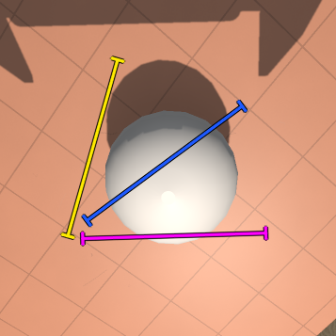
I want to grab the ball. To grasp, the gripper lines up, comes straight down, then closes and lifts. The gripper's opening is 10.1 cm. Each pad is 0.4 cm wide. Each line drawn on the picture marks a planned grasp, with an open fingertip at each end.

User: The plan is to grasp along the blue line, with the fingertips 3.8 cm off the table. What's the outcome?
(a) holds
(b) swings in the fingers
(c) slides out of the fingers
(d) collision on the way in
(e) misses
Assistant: a
